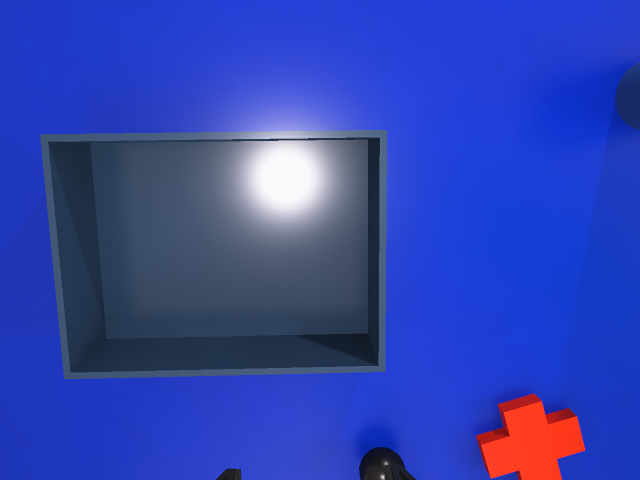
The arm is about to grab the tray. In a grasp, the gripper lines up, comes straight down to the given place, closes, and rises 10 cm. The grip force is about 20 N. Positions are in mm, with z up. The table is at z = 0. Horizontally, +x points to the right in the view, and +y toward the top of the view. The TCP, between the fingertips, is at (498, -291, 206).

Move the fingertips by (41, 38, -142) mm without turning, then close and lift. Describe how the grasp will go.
The fingers miss it, and close on air.

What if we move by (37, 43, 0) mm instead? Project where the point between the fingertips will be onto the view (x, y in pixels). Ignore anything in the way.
(436, 345)

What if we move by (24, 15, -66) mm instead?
(367, 352)

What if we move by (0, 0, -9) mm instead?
(312, 461)

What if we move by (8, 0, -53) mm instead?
(330, 399)

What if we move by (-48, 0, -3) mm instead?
(160, 473)
